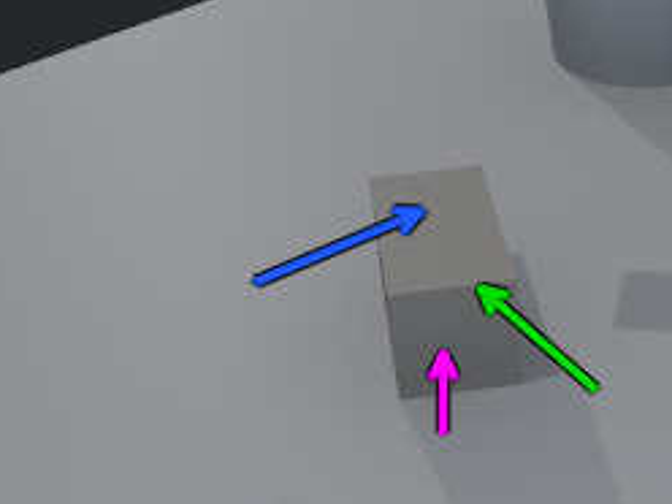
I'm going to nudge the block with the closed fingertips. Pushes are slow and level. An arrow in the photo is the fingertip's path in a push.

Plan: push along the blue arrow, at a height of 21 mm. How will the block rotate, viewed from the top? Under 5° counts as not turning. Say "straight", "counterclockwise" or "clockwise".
clockwise
